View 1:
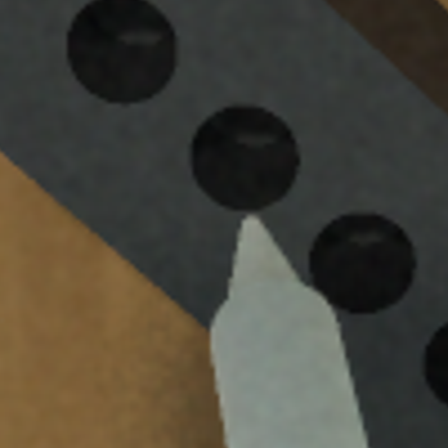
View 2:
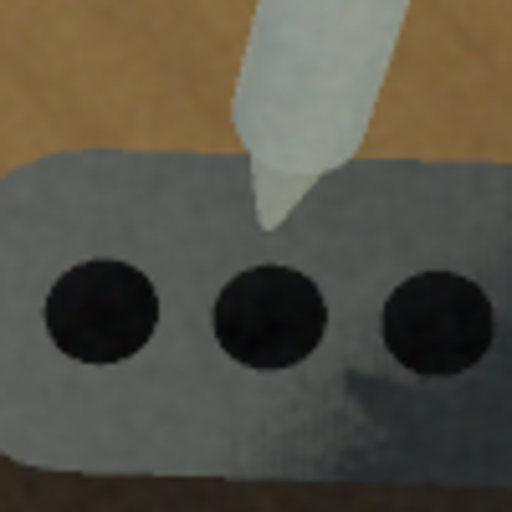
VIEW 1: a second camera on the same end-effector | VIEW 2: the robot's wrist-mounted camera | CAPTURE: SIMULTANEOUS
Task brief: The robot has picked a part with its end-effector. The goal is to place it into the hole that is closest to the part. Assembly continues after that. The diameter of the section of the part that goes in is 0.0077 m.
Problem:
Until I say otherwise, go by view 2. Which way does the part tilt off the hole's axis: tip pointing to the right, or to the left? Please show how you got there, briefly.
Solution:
Tip at (268,220)
30 mm back along its center line: (320,45)
If it were straight, that would be at (244,43)
The difference has a component of 74.3 px to the right
At about 14.66 px/mm, that's 74.3 / 14.66 = 5.1 mm
Its back end leans asin(5.1 / 30) = 10° that way, so its tip points to the left
=> Left
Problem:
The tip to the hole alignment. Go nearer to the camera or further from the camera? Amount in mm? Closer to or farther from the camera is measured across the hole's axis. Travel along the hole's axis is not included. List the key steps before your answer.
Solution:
View 2: tip at (268,220), hole at (269,317)
View 1: tip at (251,225), hole at (244,158)
Let g be the gap along the axis, d the offset away from view 2's camera, and s the offset to the right in view 2
s ≈ 1.0 mm
In view 2 it looks 7.4 mm out along the axis: 0.38 g + 0.93 d = 7.4
In view 1 it looks 5.1 mm out along the axis: 0.31 g - 0.87 d + 0.37 s = 5.1
Solving: g = 17.5 mm, d = 0.8 mm
=> Nearer, 0.8 mm
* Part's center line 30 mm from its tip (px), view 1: (289,409)
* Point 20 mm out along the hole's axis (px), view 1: (233,238)
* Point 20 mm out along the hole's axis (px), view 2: (255,218)
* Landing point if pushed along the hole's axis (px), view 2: (280,306)
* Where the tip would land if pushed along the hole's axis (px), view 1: (259,156)
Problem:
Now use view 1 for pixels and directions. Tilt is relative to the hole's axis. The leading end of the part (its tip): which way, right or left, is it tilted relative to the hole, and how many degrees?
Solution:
Left, 8°
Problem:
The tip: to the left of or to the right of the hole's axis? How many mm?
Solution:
Right, 1.3 mm
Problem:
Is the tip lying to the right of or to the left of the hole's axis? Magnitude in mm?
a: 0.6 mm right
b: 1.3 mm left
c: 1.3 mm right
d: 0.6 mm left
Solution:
c
